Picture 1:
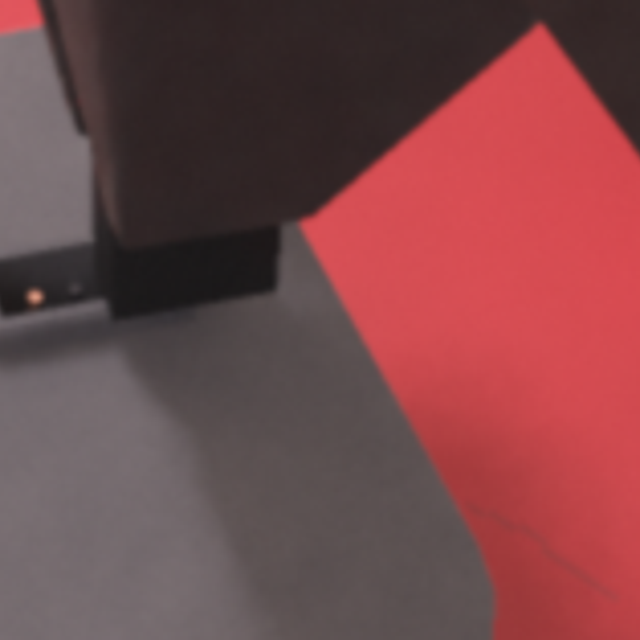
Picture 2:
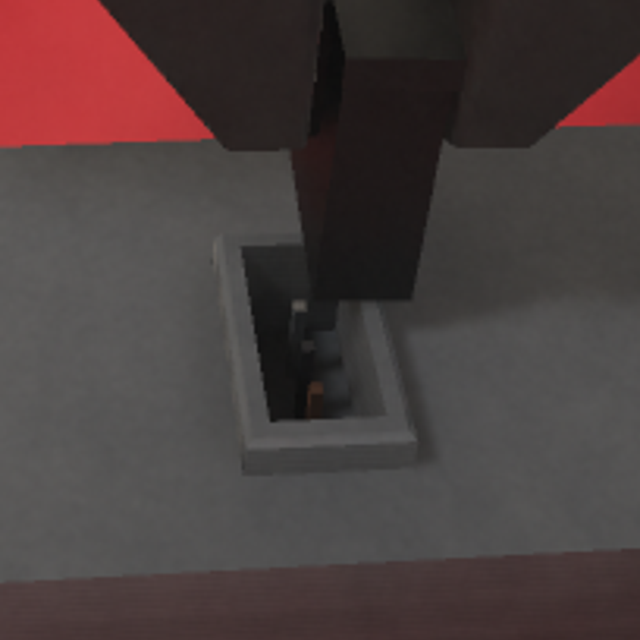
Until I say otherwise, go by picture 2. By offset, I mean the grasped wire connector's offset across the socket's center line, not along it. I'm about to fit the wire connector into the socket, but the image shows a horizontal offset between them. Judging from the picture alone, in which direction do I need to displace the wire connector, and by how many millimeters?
Left, 1.5 mm.

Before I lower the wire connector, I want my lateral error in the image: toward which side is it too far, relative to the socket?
The right.

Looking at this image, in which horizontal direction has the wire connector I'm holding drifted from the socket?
To the right.

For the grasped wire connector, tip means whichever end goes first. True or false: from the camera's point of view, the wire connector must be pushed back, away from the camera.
False

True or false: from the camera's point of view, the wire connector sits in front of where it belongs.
False

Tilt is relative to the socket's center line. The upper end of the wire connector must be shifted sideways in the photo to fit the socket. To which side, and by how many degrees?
Left, 1.8°

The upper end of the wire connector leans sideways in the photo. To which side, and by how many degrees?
Right, 1.8°

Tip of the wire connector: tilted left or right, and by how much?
Left by 1.8°

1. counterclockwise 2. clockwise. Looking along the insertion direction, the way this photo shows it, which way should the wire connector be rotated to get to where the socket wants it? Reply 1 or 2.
1
